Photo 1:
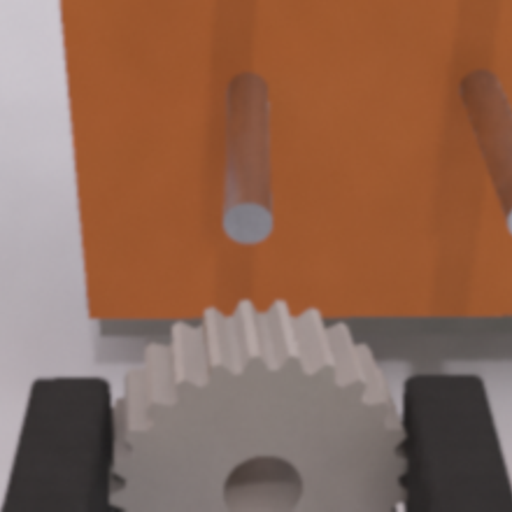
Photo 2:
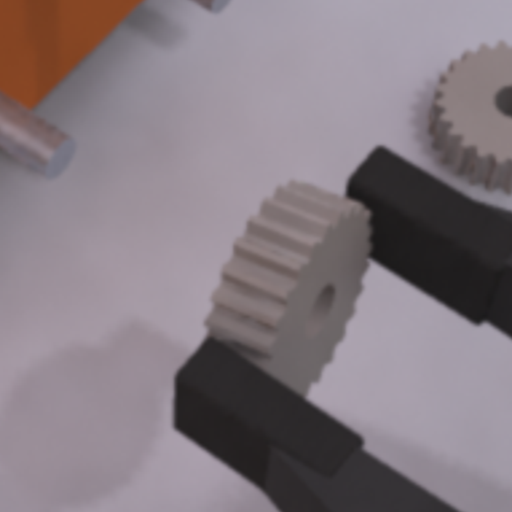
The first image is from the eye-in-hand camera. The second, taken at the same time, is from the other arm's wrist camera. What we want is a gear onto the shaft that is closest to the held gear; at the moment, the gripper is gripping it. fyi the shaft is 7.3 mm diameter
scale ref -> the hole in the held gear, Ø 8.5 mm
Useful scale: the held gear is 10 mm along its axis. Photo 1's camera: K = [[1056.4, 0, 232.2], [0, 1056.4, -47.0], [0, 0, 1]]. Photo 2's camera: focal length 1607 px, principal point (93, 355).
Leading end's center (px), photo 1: (252, 425)
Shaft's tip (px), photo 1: (248, 223)
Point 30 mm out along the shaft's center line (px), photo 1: (248, 379)
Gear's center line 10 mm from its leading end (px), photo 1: (262, 489)
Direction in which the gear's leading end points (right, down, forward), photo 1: [-0.09, -0.24, 0.97]
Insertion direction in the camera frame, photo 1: [0.01, -0.39, 0.92]
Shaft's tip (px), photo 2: (61, 159)
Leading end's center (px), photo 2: (258, 285)
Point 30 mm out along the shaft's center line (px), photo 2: (219, 262)
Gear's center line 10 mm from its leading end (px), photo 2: (319, 311)
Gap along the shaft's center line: 36.8 mm
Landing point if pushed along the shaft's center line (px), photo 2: (62, 157)
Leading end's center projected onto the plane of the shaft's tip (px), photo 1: (250, 223)
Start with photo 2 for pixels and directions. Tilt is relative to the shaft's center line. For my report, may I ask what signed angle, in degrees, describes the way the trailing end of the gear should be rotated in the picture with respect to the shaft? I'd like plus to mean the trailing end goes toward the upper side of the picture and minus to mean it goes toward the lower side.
-10°
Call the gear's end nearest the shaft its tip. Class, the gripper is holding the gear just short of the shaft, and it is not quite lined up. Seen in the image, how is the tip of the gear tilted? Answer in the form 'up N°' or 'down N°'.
down 10°
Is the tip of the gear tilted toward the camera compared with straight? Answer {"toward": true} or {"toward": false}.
{"toward": false}
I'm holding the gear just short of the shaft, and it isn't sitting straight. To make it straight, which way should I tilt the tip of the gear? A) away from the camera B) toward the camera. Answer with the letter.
B
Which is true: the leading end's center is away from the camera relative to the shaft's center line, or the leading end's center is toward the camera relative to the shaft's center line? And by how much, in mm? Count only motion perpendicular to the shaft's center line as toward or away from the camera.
Away, 0.2 mm
